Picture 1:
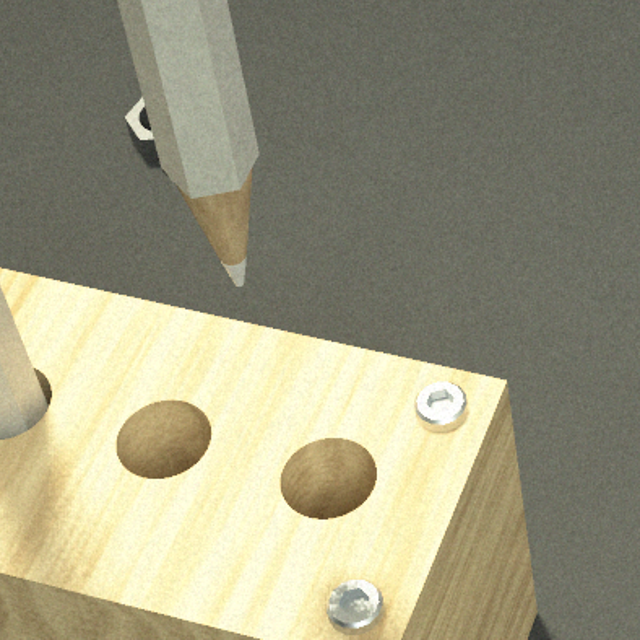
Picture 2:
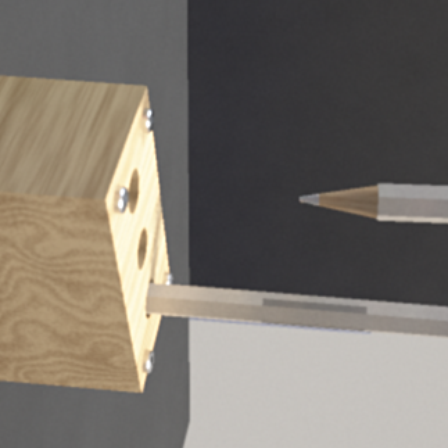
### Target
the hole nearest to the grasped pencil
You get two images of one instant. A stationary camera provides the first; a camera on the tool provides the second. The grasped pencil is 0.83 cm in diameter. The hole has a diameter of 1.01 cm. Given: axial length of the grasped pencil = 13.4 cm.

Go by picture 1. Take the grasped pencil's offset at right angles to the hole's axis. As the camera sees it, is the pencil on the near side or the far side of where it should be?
the near side
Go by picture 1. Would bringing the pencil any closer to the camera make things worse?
Yes
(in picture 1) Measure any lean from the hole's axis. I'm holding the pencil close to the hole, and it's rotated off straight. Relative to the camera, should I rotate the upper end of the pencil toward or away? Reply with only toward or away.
away
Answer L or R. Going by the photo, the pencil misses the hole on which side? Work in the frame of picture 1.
L
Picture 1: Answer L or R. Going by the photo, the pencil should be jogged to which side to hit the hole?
R
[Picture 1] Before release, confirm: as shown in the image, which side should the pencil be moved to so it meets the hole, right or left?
Right
